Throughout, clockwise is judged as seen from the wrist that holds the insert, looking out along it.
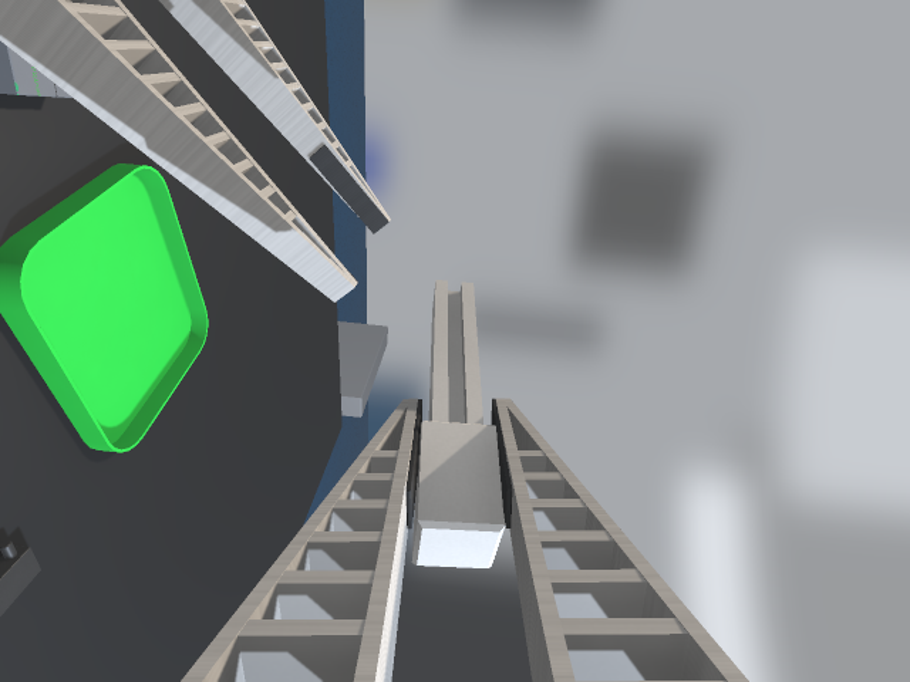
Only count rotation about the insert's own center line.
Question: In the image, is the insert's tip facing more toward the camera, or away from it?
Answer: Away
